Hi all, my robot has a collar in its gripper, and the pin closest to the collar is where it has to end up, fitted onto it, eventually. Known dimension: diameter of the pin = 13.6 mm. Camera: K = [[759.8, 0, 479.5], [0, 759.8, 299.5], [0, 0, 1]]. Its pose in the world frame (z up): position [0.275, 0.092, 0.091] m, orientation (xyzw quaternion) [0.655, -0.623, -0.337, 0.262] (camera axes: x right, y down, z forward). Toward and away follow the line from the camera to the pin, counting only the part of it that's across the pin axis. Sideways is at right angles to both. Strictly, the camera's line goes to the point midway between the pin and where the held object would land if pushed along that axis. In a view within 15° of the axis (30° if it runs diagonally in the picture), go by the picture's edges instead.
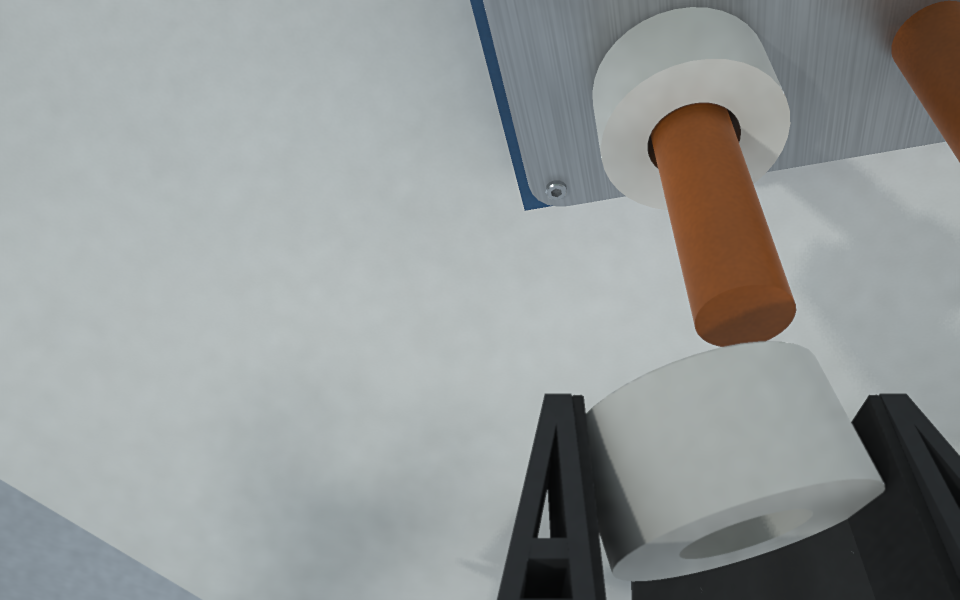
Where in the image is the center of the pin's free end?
x=744, y=317
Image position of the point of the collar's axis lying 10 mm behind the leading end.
x=722, y=481
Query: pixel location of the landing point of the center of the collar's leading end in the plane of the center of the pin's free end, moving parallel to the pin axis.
x=673, y=321
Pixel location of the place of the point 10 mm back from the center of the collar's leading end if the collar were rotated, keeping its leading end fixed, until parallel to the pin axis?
x=706, y=478
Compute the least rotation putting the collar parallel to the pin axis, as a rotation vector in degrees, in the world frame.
[-14, 8, 1]
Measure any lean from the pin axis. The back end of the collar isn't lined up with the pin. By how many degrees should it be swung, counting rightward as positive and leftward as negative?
-10°
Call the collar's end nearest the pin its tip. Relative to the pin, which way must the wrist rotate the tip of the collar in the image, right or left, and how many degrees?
Right, 10 degrees
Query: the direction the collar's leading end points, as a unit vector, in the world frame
[0.12, 0.34, -0.93]
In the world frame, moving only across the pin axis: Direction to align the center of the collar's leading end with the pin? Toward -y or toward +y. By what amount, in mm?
9.6 mm -y
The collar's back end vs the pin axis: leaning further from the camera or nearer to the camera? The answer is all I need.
Further
